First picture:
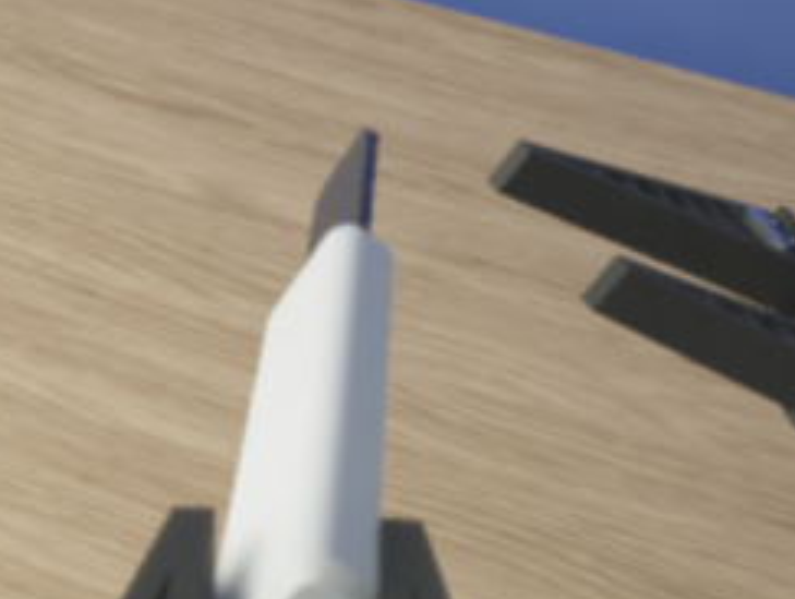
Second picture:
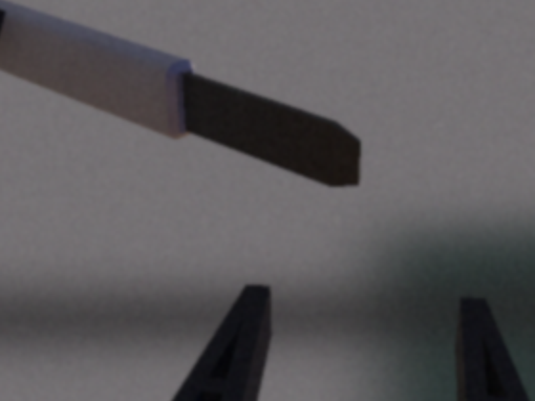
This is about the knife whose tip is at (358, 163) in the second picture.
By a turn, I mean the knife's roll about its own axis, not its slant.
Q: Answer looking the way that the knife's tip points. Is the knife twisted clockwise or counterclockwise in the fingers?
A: Clockwise

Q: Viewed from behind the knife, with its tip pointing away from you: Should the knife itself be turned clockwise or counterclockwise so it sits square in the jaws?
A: Counterclockwise

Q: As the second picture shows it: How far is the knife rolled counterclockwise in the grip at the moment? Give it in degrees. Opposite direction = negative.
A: 31
